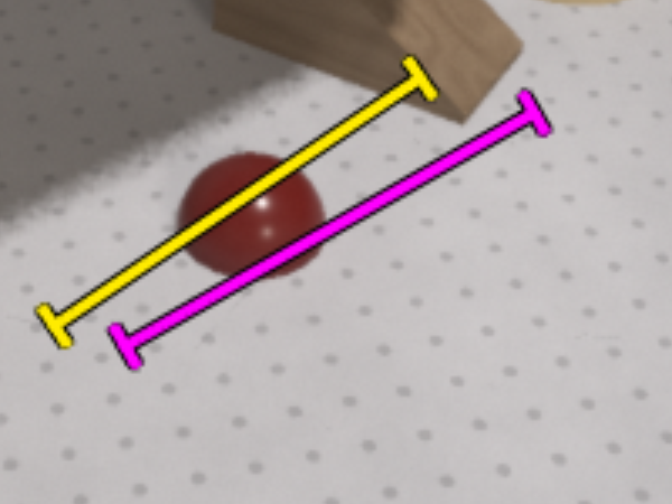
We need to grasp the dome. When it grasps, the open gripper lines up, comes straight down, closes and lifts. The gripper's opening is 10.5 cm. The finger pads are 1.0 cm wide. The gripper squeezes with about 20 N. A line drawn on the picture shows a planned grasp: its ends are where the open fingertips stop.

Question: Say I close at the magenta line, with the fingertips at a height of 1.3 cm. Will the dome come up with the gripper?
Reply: No
